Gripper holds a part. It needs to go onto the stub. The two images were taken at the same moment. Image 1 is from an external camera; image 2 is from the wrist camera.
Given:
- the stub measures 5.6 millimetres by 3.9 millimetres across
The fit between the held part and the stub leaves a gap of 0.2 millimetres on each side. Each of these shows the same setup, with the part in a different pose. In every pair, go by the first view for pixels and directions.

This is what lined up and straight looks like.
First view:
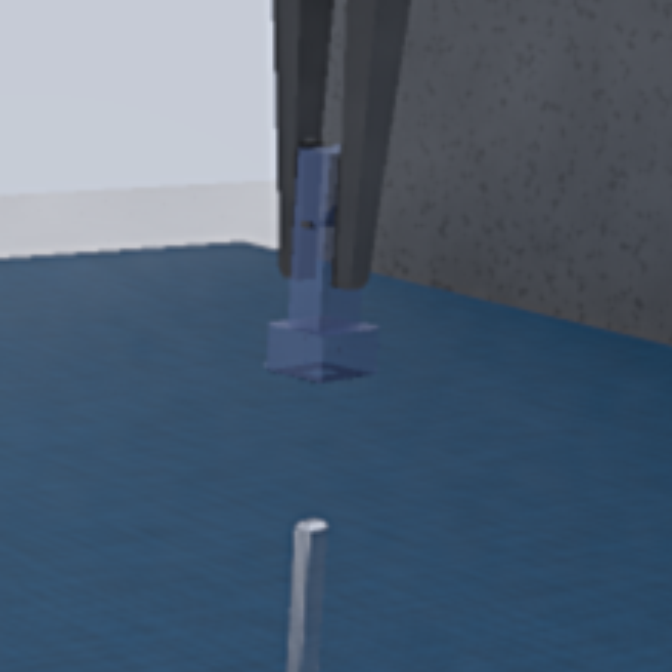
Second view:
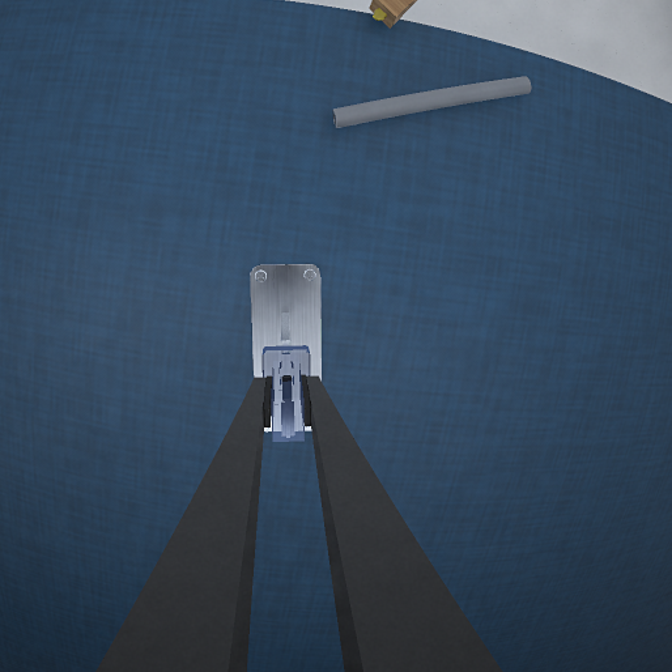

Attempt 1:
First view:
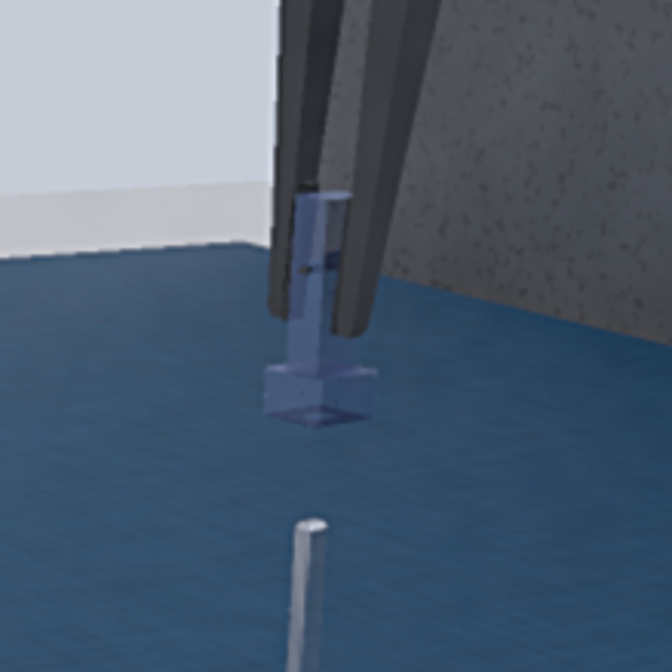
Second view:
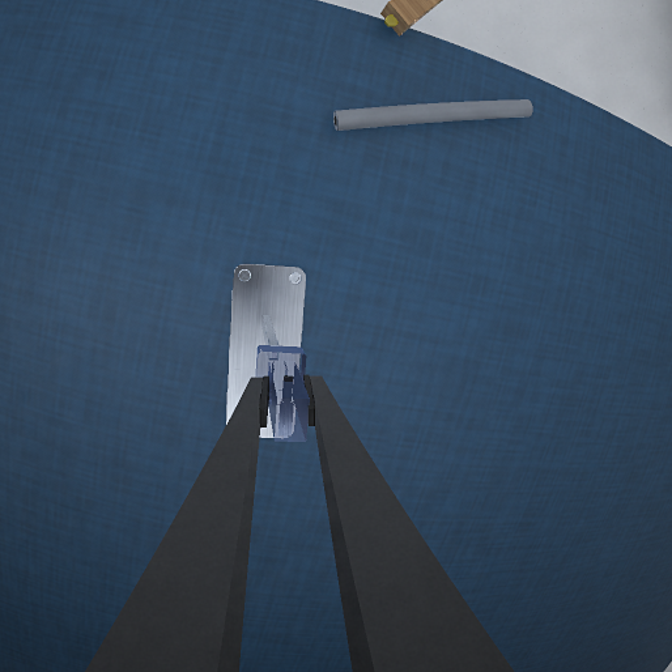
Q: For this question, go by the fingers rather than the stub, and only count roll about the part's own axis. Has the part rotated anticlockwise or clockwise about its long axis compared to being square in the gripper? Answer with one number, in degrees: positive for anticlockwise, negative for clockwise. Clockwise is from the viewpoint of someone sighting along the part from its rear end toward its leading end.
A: -5
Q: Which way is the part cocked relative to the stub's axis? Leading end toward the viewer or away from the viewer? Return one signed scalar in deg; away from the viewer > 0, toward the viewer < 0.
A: 0
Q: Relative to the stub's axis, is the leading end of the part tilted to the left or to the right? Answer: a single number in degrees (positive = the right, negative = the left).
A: 0
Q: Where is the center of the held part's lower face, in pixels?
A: [318, 415]
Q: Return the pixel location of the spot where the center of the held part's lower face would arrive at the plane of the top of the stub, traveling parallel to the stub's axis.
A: [312, 521]

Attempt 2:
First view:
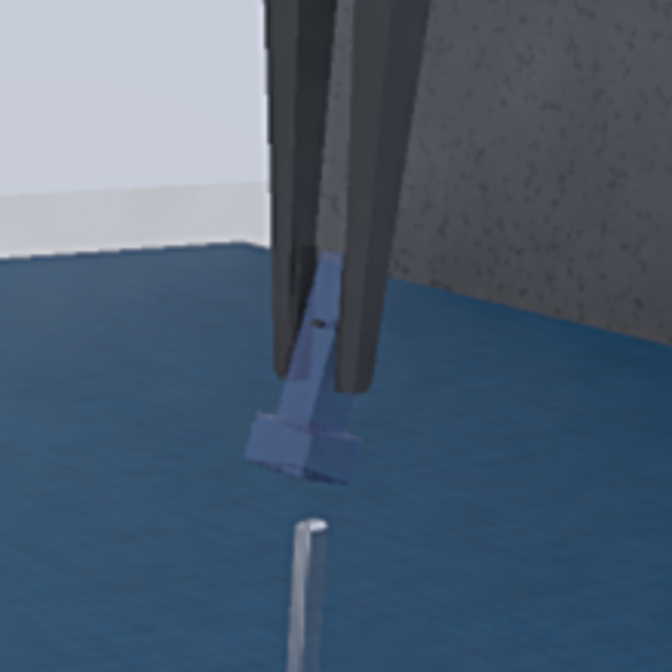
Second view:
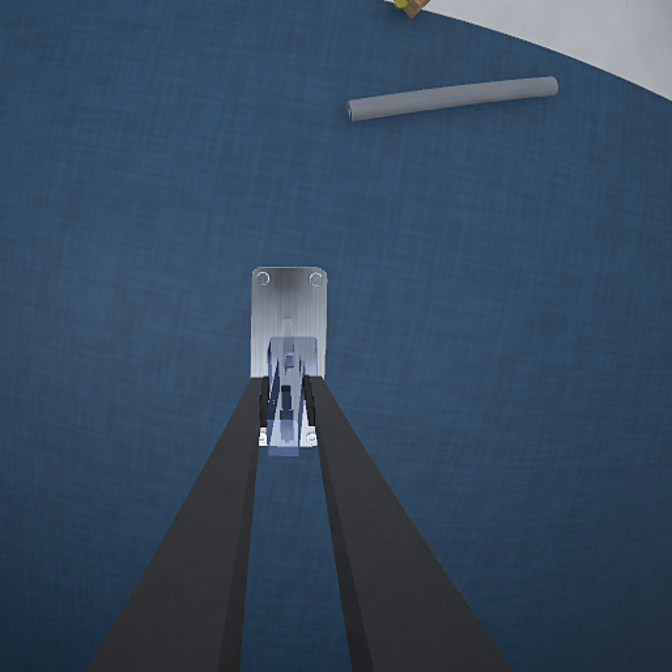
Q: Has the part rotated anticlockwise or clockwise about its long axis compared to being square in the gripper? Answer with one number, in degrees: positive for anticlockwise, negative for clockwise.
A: 1
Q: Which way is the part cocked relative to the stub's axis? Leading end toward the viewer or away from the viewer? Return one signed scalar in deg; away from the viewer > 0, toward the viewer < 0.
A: -6
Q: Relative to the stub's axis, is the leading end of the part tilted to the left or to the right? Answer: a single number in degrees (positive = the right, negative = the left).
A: -12
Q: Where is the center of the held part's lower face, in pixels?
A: [297, 471]
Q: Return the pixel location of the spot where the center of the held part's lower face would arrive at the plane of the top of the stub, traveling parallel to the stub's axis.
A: [294, 522]

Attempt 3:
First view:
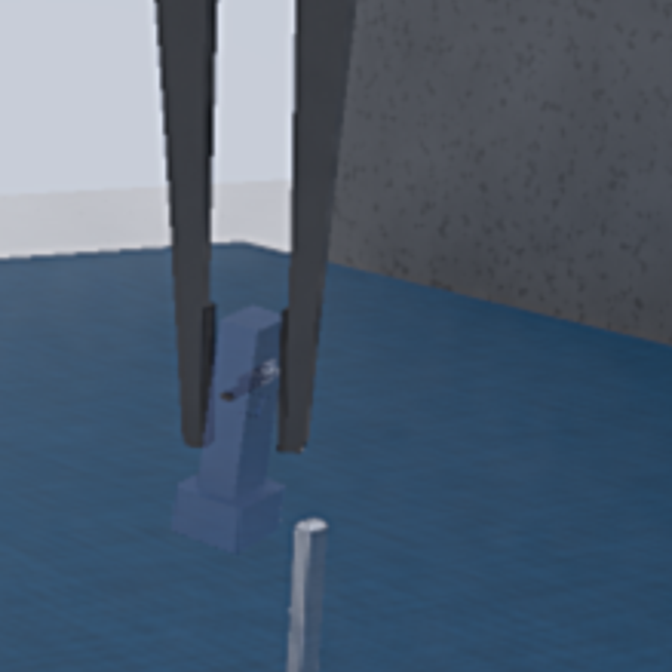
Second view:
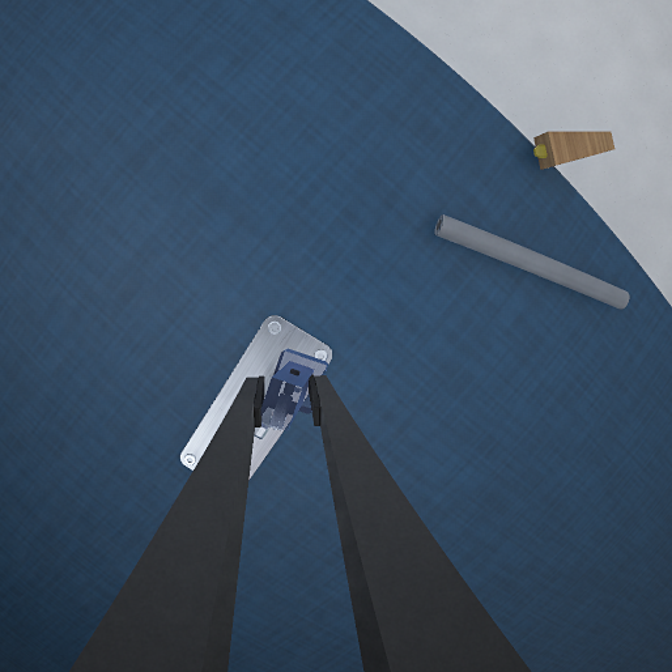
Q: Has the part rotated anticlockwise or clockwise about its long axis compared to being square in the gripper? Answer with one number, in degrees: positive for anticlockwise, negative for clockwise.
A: -20
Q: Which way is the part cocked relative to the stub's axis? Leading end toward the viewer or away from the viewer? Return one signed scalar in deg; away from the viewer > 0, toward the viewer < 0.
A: 9
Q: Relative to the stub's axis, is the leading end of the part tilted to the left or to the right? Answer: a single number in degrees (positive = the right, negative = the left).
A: -5
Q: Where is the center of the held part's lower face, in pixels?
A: [224, 530]
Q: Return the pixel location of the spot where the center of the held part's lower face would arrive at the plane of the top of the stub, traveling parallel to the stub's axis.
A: [224, 540]

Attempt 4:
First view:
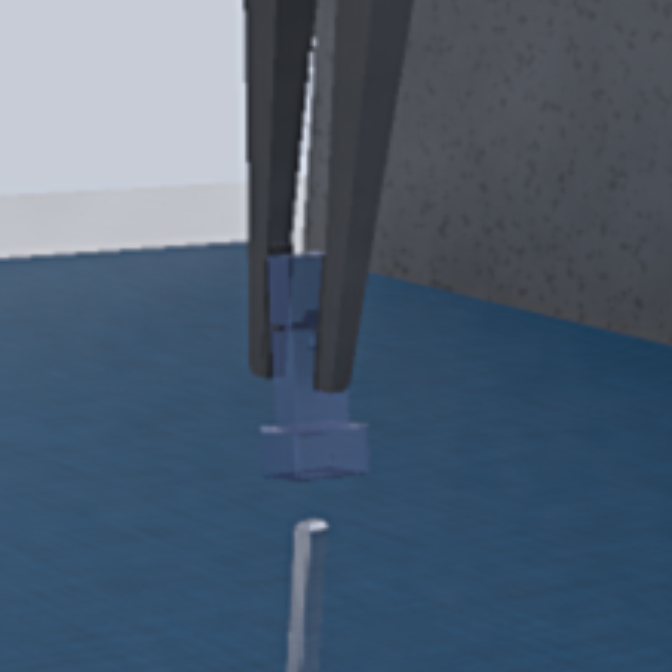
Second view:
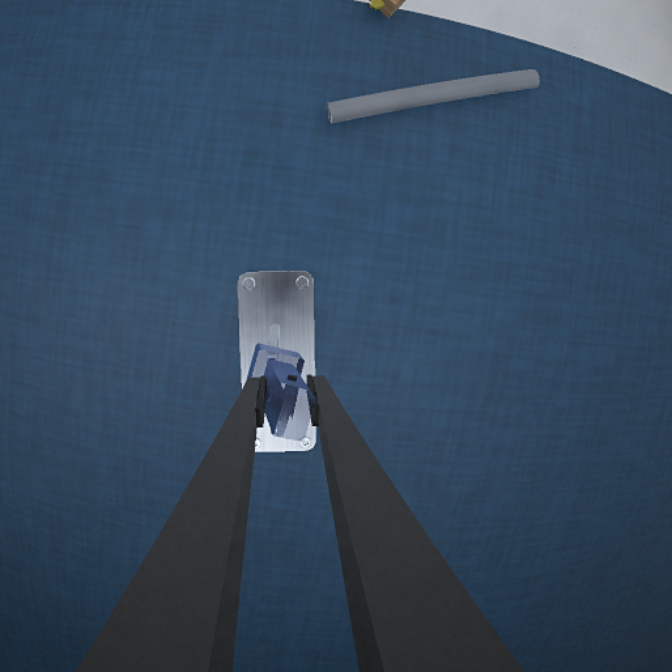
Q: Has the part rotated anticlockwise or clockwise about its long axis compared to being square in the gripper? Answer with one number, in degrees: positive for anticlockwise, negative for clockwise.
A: -17
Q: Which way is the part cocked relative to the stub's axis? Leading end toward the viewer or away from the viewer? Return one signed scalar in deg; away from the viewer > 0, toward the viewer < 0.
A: -6
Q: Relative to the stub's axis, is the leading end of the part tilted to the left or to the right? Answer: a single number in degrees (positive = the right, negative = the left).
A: 6
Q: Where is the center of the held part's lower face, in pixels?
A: [315, 474]
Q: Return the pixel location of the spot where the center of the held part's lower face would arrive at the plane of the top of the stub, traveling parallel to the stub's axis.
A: [312, 521]

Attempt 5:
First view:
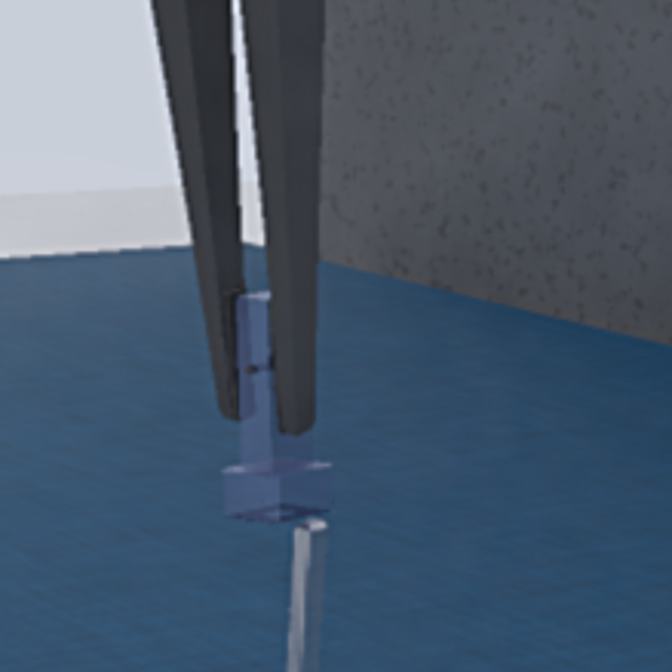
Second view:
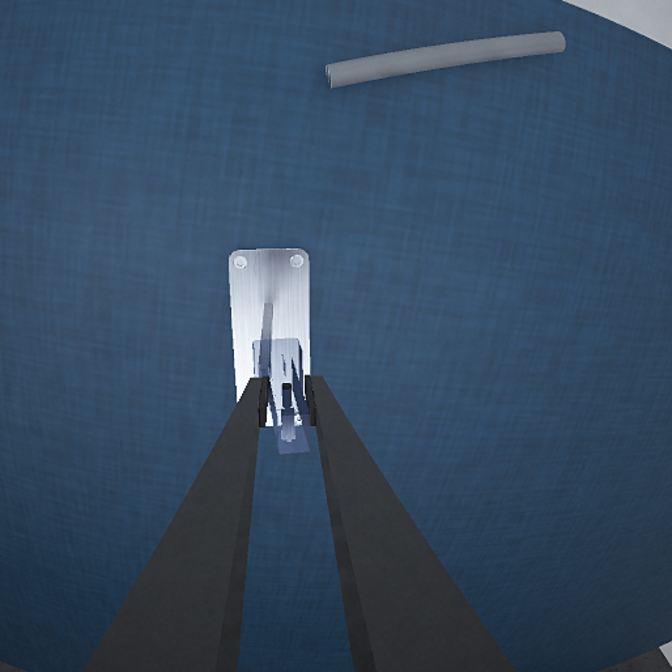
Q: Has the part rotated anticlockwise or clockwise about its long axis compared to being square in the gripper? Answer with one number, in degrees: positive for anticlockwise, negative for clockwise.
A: 0
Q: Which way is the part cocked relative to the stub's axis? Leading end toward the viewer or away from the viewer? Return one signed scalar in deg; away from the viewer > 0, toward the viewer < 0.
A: -4
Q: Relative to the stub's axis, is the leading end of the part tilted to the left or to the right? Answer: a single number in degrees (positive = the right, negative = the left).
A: 5
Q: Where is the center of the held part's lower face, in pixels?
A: [279, 513]
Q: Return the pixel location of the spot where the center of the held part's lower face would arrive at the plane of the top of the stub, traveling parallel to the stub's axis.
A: [278, 521]
